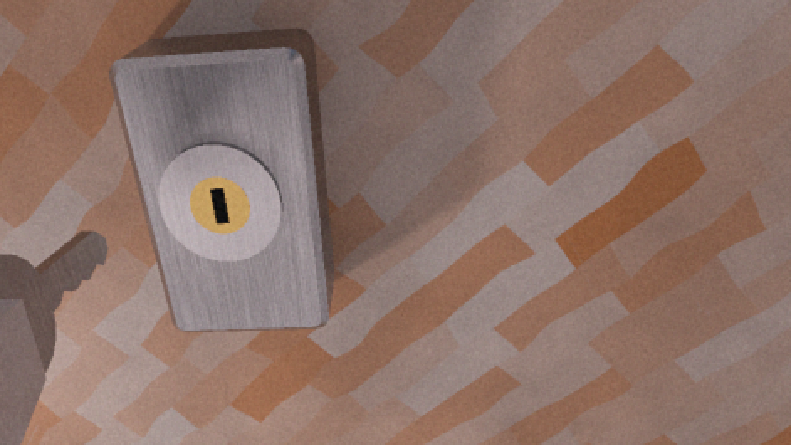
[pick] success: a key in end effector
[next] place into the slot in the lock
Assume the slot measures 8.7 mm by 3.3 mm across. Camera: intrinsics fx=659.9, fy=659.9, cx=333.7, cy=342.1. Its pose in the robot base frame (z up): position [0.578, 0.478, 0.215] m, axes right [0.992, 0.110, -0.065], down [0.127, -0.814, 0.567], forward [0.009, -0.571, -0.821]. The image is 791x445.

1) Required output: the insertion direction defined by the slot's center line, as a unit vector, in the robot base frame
[0.00, 0.00, -1.00]
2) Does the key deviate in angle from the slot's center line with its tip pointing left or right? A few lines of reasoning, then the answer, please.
Tip at (101, 243)
20 mm back along its center line: (45, 290)
If it were straight, that would be at (60, 293)
The difference has a component of 15.2 px left
At about 5.54 px/mm, that's 15.2 / 5.54 = 2.7 mm
Its tail end leans asin(2.7 / 20) = 8° that way, so its tip points right
=> right
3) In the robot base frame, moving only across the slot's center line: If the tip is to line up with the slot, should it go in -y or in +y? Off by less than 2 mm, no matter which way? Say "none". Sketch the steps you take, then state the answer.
Move right ≈ 19.0 mm, along [0.99, 0.11, 0.00]
Move down in the image ≈ 1.8 mm, along [0.11, -0.99, 0.00]
y: 19.0 × 0.11 + 1.8 × -0.99 = 0.3 mm
=> none
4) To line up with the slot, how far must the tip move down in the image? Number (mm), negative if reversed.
1.8
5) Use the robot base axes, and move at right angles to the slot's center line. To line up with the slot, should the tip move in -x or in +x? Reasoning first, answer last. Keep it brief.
Move right ≈ 19.0 mm, along [0.99, 0.11, 0.00]
Move down in the image ≈ 1.8 mm, along [0.11, -0.99, 0.00]
x: 19.0 × 0.99 + 1.8 × 0.11 = 19.0 mm
=> +x
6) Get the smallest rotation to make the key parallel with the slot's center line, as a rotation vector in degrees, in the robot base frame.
[0, 8, 0]
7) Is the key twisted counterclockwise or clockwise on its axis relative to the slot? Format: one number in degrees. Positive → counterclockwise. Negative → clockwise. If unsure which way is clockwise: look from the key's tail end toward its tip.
0
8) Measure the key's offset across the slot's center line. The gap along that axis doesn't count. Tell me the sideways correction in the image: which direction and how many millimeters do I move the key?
Right, 19.0 mm
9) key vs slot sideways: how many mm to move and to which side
19.0 mm, right
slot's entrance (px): (219, 206)
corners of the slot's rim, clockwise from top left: (209, 188), (223, 187), (230, 223), (216, 224)
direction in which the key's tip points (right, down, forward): [0.20, -0.54, 0.81]
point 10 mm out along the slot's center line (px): (210, 224)
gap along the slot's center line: 24.0 mm
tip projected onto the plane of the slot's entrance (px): (137, 196)
